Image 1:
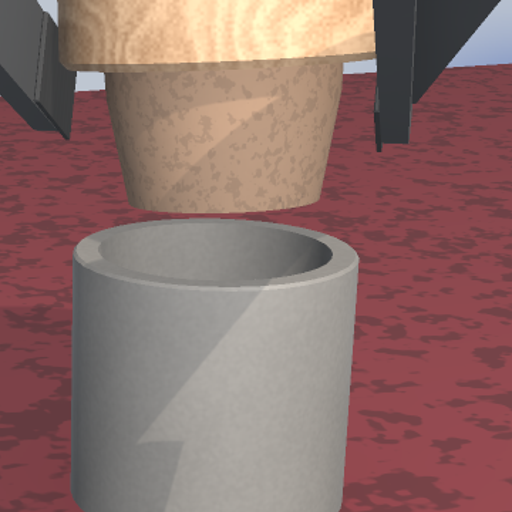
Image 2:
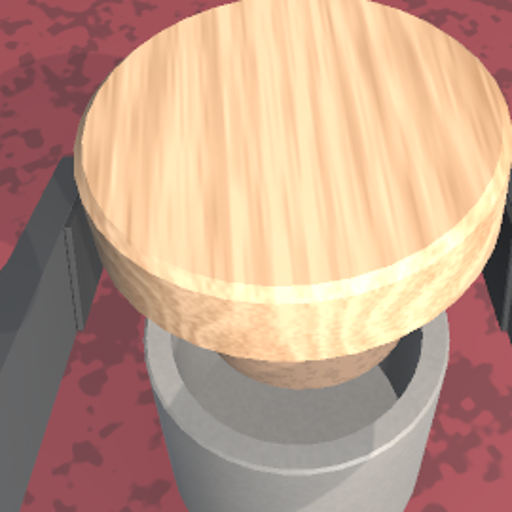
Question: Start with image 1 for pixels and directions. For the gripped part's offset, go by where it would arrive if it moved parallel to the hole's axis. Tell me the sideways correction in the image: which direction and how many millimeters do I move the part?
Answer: Left, 1 mm
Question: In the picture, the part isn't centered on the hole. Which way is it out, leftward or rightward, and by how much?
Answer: Rightward, 1 mm
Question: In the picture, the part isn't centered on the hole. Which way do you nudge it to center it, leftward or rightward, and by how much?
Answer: Leftward, 1 mm
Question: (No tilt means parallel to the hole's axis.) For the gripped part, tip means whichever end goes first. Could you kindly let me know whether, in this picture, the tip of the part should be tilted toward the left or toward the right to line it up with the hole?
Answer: The tip should be tilted toward the left.
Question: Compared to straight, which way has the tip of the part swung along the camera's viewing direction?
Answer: Toward the camera
